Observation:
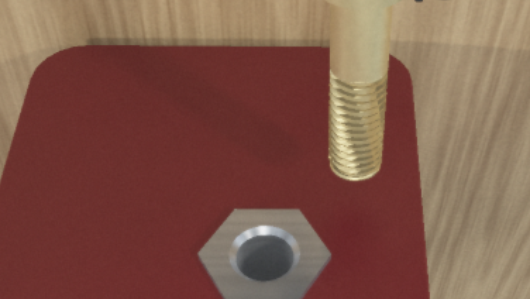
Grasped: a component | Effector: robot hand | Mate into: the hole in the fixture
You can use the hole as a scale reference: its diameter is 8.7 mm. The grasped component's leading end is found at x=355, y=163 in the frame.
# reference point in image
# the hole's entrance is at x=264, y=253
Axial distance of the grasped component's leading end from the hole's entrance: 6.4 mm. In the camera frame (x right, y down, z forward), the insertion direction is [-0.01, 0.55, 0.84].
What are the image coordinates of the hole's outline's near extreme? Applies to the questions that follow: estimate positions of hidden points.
x=264, y=277
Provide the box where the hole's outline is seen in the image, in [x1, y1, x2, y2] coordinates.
[235, 231, 293, 277]
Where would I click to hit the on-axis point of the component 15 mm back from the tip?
x=358, y=81
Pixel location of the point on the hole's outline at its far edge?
x=265, y=230
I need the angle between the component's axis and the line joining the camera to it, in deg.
47°
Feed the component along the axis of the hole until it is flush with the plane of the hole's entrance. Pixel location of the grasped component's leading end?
x=353, y=192
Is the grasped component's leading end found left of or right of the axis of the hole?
right
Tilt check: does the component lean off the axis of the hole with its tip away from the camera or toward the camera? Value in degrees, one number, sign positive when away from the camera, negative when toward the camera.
-3
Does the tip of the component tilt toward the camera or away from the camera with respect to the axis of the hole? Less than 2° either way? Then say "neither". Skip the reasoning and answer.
toward
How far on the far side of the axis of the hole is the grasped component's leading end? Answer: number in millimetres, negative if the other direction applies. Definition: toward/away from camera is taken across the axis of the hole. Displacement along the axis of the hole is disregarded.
+12
